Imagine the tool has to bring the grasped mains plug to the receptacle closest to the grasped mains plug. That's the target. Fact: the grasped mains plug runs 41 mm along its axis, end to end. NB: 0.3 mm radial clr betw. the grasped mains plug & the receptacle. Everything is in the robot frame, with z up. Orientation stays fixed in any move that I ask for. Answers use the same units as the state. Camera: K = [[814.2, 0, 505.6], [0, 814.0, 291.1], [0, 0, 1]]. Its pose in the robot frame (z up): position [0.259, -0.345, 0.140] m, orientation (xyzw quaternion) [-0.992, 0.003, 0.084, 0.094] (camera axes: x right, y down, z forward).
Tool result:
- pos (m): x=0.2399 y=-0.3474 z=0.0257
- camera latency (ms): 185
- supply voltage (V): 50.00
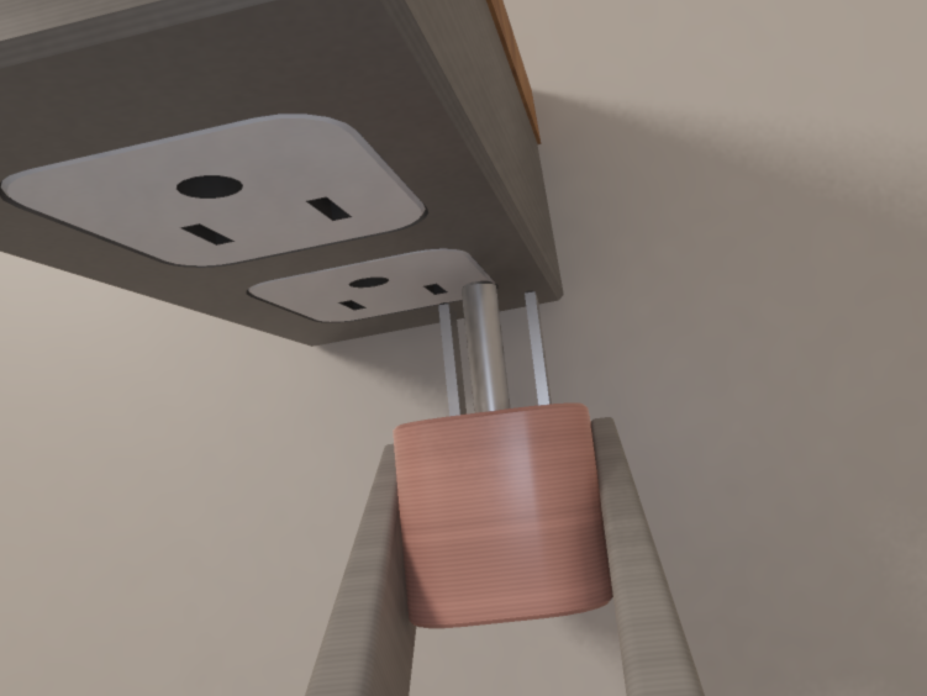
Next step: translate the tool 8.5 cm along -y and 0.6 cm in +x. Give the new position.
x=0.2459 y=-0.4324 z=0.0257
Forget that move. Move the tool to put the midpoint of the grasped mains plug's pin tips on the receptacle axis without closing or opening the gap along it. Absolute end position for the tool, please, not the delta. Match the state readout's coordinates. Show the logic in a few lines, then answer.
Now at x=0.2399 y=-0.3474 z=0.0257
Move by x=-0.0133 y=-0.0022 z=0.0043
x: 0.2399 - 0.0133 = 0.2266
y: -0.3474 - 0.0022 = -0.3496
z: 0.0257 + 0.0043 = 0.0300
Answer: x=0.2266 y=-0.3496 z=0.0300
